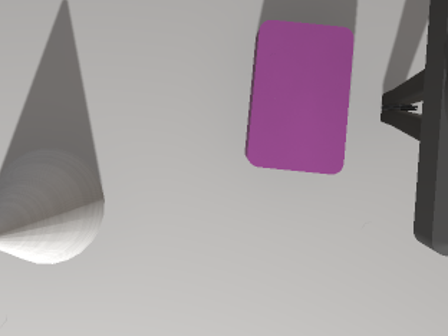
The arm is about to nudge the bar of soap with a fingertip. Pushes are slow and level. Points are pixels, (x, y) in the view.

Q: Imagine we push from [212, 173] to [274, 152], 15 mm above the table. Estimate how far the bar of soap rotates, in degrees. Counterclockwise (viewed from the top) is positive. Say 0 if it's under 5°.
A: 18
